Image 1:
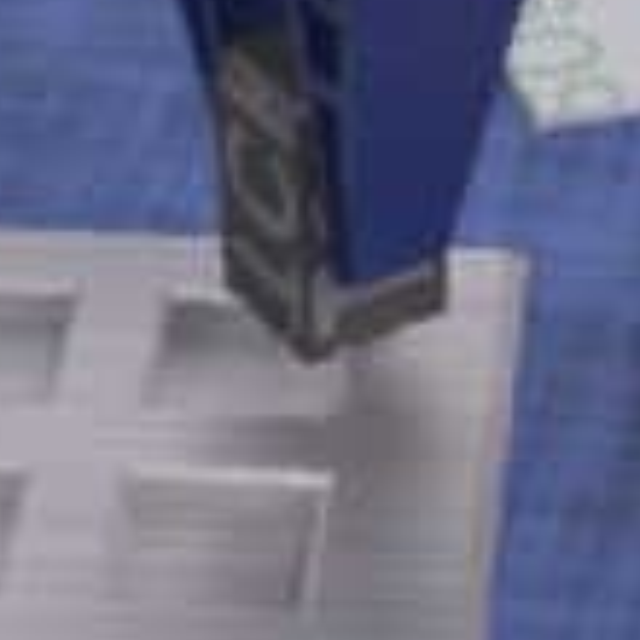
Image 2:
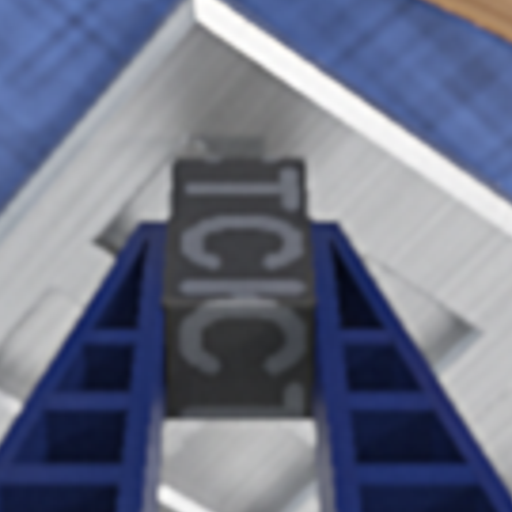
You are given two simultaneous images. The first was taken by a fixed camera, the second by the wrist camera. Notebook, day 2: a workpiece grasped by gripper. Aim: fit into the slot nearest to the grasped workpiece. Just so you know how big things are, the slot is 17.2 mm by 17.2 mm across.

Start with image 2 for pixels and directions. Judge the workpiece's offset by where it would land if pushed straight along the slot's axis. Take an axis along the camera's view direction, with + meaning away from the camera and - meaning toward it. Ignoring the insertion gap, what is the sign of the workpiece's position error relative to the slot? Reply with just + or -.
-

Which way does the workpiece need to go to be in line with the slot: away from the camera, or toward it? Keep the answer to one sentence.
It needs to go away from the camera.

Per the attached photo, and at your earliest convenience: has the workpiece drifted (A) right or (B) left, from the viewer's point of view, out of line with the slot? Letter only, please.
A

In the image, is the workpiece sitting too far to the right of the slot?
Yes
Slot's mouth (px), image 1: (252,350)
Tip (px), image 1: (335,301)
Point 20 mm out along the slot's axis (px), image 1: (243,173)
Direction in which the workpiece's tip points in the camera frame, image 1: [0.03, 0.76, 0.65]
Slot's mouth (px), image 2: (202,230)
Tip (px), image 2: (238,211)
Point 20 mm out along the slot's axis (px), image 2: (198,338)
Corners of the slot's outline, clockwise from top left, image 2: (188,143), (304,220), (215,313), (101,241)
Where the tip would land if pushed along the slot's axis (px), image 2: (238,184)
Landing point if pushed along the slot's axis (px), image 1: (336,350)

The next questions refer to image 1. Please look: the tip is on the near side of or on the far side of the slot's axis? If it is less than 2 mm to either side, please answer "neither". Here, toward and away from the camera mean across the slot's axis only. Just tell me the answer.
neither
